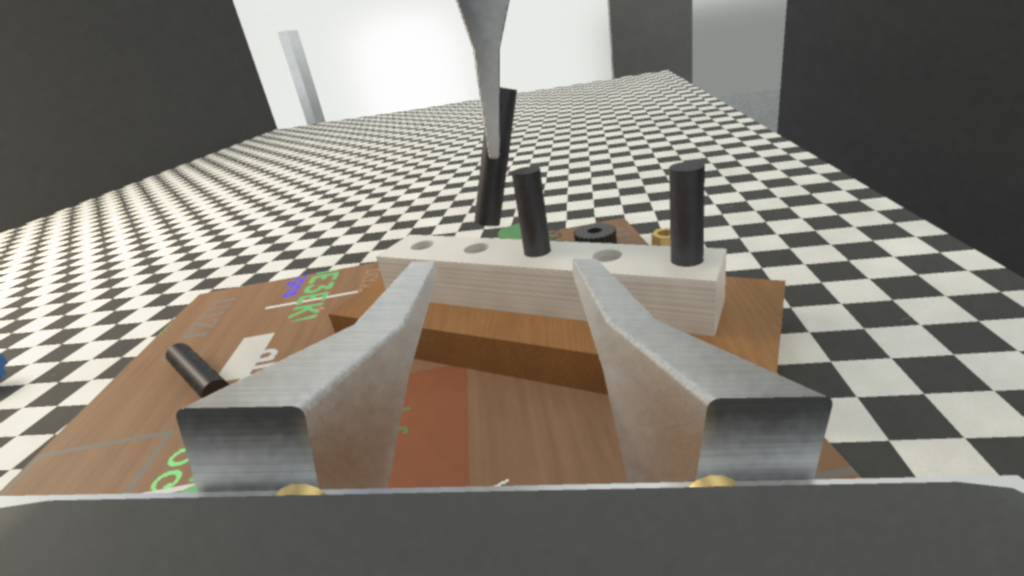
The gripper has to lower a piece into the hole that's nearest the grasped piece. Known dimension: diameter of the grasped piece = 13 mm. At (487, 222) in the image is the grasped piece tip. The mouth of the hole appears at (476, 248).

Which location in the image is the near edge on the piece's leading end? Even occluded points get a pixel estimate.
(488, 226)

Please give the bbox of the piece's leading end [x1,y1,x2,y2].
[474, 219, 500, 226]

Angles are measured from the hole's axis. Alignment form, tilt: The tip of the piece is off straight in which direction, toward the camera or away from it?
The tip is off straight by 3° toward the camera.

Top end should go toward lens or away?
toward

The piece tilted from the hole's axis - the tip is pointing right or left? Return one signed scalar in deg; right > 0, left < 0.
-17

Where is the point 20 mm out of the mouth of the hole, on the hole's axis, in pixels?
(468, 211)

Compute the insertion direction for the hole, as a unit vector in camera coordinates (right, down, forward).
[0.15, 0.88, 0.45]

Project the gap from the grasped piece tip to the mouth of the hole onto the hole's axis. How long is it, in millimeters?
12.3 mm

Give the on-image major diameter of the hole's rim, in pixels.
26 px

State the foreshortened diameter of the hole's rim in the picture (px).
9 px

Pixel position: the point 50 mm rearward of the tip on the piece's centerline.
(499, 118)

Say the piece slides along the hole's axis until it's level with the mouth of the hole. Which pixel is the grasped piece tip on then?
(491, 245)
